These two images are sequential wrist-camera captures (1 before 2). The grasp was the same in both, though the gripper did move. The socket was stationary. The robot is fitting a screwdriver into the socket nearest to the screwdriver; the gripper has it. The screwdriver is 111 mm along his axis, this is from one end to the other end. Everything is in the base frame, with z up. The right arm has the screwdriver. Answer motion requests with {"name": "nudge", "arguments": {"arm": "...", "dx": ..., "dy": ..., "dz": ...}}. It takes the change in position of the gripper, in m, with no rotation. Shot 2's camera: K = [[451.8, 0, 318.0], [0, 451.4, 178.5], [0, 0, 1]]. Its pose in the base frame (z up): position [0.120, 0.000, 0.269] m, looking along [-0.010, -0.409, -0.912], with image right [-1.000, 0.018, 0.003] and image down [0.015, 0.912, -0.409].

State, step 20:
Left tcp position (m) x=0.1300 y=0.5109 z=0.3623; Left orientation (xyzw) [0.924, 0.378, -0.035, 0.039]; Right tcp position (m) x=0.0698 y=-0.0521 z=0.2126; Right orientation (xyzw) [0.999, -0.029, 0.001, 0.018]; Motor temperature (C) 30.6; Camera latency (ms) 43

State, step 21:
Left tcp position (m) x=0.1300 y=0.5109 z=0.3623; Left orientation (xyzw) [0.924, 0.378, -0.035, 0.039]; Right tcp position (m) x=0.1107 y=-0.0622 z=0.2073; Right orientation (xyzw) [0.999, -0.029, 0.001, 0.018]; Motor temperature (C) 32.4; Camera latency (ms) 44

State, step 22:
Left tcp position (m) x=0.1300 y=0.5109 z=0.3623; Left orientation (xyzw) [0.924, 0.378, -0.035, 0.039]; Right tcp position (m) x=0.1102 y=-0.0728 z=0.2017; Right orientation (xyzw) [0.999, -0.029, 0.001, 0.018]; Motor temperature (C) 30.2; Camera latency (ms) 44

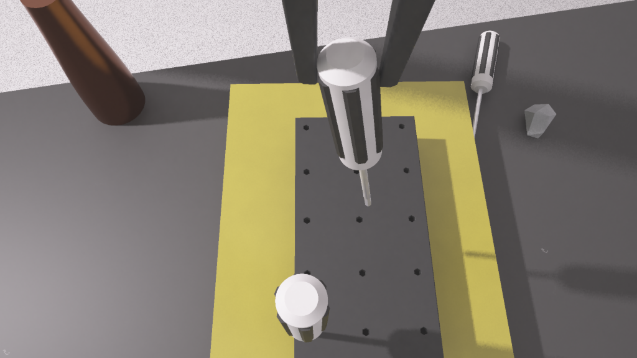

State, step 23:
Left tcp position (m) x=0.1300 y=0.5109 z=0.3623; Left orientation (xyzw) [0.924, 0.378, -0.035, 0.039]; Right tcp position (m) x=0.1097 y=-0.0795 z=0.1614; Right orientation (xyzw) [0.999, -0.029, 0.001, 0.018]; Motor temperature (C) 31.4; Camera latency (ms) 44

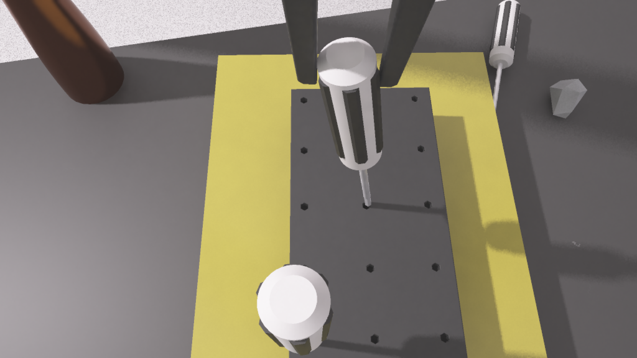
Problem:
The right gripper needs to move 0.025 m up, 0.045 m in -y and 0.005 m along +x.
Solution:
{"name": "nudge", "arguments": {"arm": "right", "dx": 0.0050, "dy": -0.0450, "dz": 0.0250}}
